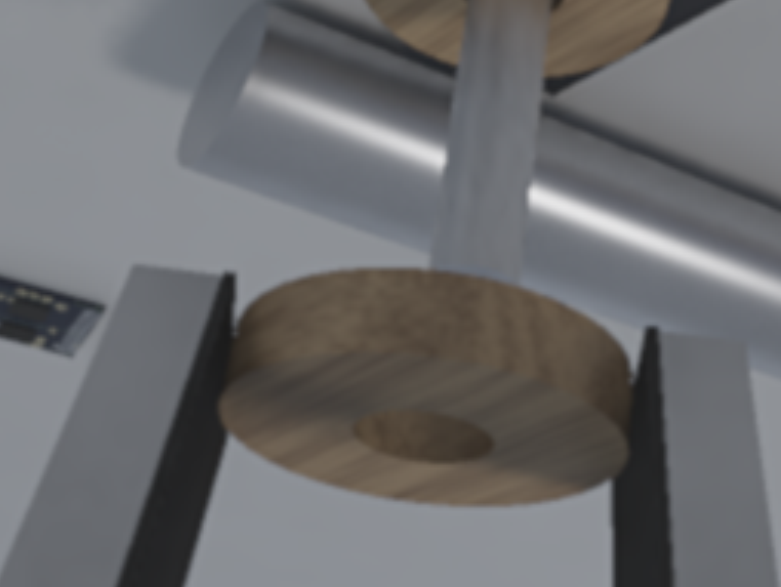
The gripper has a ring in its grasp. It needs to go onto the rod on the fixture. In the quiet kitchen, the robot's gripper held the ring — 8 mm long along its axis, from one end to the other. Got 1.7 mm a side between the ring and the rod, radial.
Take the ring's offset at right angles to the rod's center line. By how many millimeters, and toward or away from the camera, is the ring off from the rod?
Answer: 10.2 mm toward the camera.

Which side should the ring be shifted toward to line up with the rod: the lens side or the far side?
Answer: the far side

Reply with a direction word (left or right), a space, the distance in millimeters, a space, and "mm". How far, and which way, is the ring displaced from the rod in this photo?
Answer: left 3.0 mm

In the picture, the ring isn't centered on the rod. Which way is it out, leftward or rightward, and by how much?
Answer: Leftward, 3.0 mm

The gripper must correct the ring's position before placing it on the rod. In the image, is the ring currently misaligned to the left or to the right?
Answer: To the left
